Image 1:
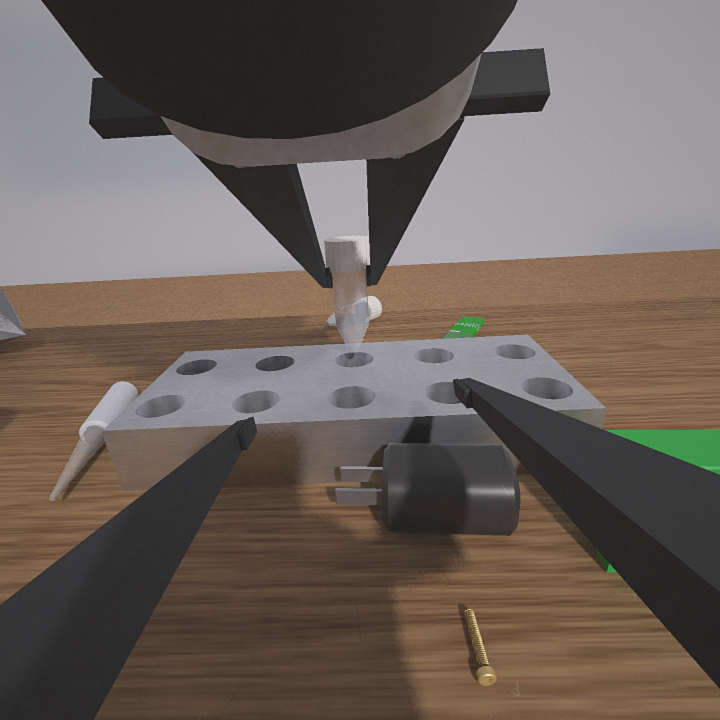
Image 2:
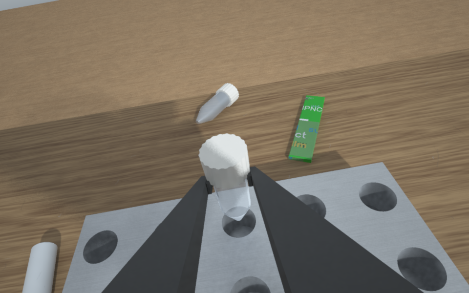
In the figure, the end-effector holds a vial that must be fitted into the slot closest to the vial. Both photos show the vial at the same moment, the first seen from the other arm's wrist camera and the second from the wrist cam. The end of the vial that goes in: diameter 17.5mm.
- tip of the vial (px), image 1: (354,351)
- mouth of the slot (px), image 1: (354,359)
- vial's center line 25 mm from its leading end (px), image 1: (351,306)
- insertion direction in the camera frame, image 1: [0.06, 0.92, 0.39]
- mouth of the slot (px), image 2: (238,221)
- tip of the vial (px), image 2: (238,217)
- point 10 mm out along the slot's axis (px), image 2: (236,212)
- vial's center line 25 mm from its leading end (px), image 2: (232,193)
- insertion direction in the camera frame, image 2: [0.13, 0.70, 0.70]
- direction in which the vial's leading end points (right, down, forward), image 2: [0.13, 0.70, 0.71]
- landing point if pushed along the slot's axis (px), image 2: (239,221)
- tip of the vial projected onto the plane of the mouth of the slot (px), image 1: (354,359)
